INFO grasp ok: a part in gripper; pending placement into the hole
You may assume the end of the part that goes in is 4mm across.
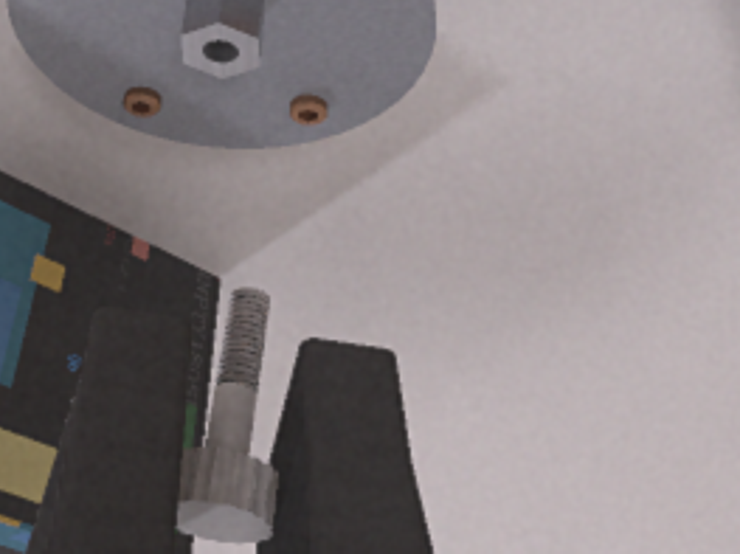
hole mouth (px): [220, 51]
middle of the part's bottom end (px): [250, 296]
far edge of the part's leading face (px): [249, 305]
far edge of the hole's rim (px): [219, 62]
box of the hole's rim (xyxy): [202, 40, 239, 63]
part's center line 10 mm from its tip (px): [234, 404]
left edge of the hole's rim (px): [202, 49]
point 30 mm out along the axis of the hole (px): [188, 302]
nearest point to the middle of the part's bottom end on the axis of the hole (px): [189, 294]
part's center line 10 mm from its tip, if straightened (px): [241, 406]
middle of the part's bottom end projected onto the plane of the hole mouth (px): [270, 51]
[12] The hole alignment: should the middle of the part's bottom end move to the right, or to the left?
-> left
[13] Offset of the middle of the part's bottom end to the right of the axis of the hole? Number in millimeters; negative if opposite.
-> 5.8
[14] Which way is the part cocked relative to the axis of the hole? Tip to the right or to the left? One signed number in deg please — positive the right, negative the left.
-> 4.0
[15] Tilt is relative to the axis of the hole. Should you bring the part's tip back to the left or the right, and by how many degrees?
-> The left, 4.0°
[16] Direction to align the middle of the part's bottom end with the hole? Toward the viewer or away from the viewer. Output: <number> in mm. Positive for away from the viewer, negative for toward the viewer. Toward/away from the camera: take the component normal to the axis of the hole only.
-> 0.9
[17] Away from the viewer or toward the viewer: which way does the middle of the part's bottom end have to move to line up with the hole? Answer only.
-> away
